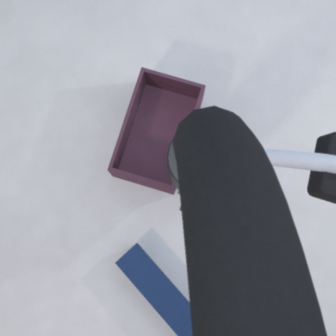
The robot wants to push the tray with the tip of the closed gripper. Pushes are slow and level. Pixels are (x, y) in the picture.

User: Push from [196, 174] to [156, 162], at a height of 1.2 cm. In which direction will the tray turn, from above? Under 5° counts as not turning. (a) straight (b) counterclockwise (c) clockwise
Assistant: c
